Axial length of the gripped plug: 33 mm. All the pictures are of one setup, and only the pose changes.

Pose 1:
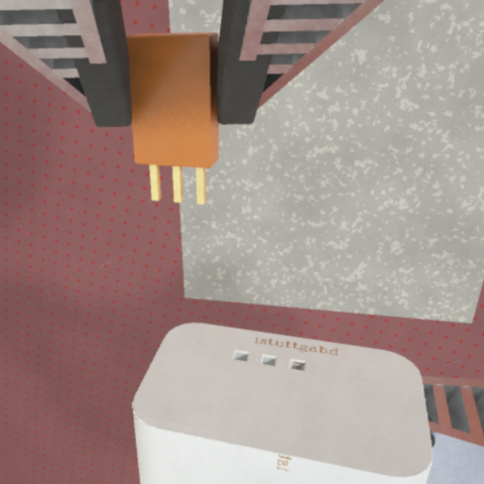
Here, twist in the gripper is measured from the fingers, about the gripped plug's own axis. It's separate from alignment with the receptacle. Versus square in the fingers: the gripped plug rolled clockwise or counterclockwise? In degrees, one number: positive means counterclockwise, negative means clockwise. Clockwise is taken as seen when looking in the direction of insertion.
-19

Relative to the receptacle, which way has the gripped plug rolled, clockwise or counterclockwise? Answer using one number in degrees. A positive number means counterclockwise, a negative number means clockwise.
-2

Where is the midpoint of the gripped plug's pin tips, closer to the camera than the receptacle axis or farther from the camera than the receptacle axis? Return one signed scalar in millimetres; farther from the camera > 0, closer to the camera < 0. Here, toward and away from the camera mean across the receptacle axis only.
+29.2

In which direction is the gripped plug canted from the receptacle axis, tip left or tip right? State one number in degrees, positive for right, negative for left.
+1

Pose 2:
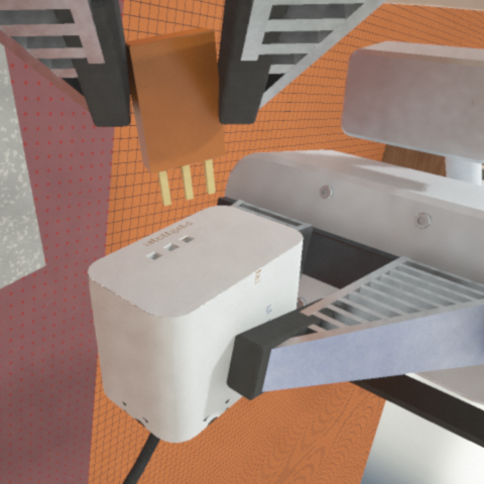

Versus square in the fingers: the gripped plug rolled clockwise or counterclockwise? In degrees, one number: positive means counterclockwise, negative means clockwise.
+18

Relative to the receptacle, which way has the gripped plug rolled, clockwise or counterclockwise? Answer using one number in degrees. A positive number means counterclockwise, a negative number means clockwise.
-27

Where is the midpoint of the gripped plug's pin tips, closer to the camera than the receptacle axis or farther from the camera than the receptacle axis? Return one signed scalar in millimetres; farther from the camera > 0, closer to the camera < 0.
+1.7

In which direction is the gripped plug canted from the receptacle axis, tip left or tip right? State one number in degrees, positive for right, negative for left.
+6

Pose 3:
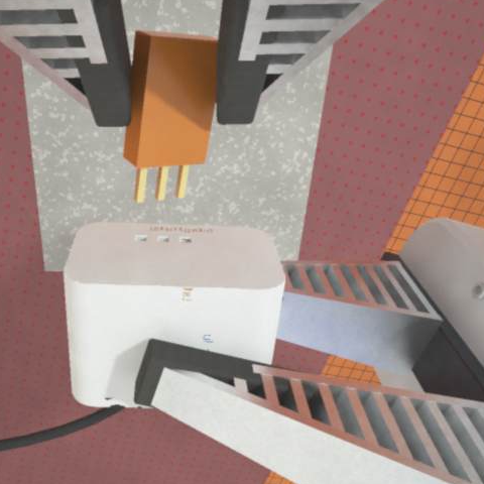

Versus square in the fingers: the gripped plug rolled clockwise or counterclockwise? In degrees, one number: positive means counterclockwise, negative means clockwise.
+31

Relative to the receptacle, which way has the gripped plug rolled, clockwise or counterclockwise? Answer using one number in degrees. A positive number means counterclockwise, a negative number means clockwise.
+31

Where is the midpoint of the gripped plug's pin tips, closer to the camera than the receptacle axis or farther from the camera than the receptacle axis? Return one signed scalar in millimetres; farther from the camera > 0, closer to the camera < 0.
-3.2

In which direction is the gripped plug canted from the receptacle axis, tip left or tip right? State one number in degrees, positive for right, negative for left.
-6

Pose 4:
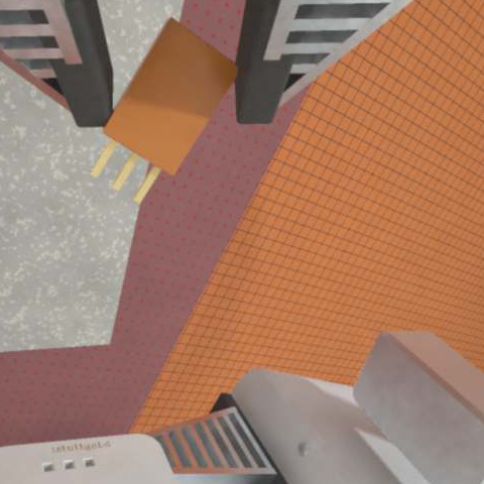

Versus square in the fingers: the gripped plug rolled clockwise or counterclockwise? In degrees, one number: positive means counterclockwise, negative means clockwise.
+9

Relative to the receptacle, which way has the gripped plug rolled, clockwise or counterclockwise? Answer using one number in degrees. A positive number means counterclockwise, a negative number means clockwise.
-16

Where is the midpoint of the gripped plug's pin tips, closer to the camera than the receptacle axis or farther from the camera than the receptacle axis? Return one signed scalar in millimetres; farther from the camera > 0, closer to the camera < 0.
+6.7

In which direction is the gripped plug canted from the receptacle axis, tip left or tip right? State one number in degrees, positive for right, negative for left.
-20

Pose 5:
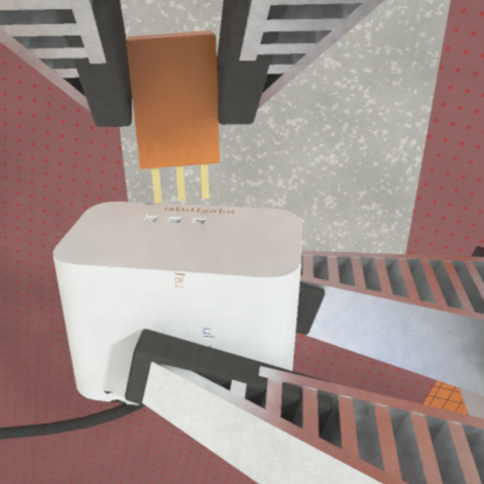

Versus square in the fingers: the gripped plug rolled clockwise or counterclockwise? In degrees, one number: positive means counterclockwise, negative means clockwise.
+3

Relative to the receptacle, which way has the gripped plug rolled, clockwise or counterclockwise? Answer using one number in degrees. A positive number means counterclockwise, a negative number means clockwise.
+15

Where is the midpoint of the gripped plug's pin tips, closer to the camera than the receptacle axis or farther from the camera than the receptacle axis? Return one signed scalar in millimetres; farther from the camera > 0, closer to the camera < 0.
+6.3

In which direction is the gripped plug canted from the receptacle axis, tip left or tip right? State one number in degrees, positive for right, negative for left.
+1

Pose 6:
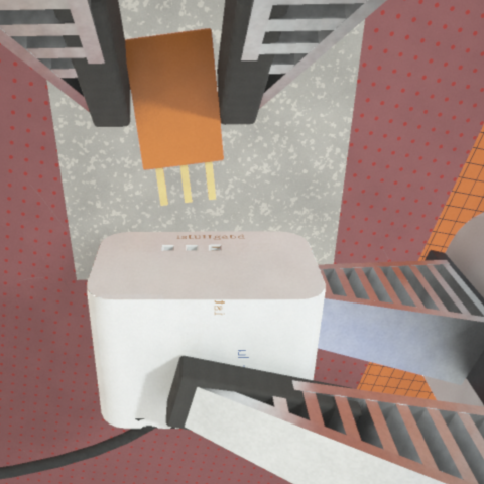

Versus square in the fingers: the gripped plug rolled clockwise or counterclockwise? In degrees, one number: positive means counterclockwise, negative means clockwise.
0

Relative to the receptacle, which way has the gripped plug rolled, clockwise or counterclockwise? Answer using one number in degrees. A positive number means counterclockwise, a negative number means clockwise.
+2

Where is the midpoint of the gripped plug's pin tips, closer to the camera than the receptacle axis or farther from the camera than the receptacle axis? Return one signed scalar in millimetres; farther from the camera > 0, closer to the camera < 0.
+2.3

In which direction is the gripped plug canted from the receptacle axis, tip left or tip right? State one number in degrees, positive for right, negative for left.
+6

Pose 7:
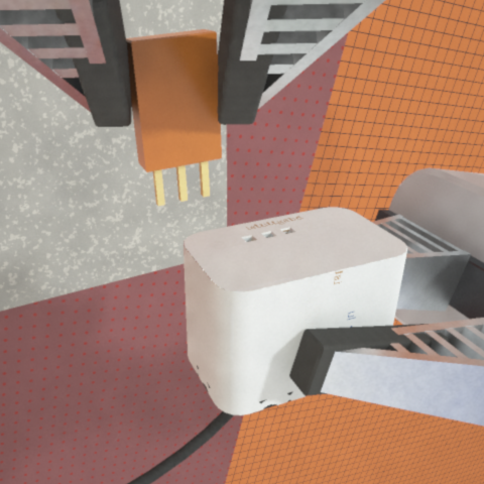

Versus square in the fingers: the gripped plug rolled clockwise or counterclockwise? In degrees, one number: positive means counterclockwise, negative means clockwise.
+18

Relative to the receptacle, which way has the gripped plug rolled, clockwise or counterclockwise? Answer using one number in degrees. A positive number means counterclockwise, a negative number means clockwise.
-2

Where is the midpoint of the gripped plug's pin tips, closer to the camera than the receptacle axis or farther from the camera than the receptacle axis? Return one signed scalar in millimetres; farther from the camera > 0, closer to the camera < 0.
-7.3

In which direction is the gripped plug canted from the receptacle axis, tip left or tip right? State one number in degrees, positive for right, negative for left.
+2
